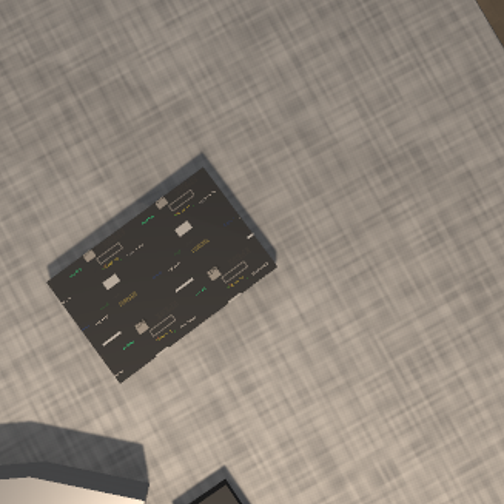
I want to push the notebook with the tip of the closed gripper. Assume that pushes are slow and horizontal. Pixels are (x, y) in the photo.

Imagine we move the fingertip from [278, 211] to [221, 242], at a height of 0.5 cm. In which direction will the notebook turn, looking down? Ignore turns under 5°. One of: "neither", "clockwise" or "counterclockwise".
neither
